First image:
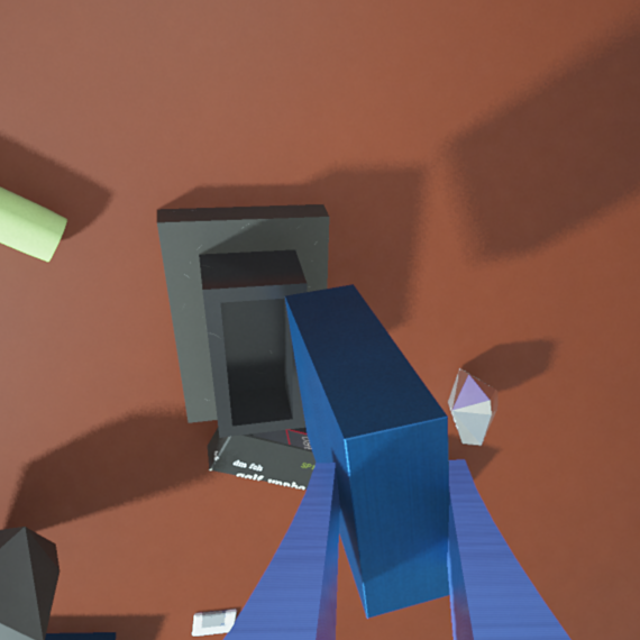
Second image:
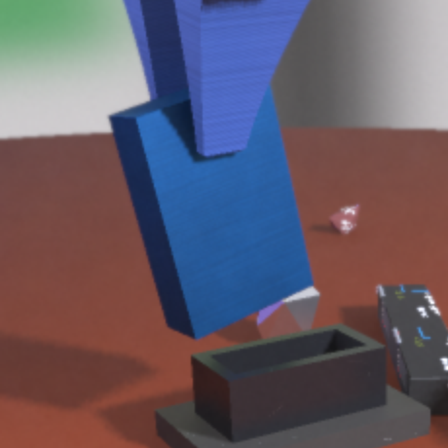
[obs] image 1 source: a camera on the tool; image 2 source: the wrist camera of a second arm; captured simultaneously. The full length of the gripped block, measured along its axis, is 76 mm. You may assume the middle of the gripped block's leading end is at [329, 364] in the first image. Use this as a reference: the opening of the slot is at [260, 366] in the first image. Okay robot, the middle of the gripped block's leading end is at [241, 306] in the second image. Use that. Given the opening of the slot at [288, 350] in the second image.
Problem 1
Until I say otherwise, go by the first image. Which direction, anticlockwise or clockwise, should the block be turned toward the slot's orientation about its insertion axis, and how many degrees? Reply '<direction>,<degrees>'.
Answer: clockwise,6
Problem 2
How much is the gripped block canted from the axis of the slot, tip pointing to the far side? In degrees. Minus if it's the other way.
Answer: 11
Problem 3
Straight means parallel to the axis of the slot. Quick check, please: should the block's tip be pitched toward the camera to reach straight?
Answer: Yes
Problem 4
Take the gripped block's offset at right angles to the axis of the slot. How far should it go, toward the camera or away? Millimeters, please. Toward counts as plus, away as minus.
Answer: -3 mm
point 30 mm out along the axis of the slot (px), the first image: [272, 430]
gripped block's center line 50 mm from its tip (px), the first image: [371, 455]
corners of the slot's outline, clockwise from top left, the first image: [220, 302], [291, 297], [292, 419], [232, 426]
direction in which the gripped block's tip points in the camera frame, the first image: [-0.27, -0.47, 0.84]
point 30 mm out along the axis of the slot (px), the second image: [285, 262]
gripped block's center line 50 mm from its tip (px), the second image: [206, 168]
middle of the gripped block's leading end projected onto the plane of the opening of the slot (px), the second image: [242, 338]
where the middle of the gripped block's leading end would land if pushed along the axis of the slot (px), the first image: [321, 342]
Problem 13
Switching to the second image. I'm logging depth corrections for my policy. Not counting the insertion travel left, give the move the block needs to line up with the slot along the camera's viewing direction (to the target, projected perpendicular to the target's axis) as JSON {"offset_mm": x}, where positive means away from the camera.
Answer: {"offset_mm": -14}
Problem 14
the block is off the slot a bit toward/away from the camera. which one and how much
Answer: away, 14 mm
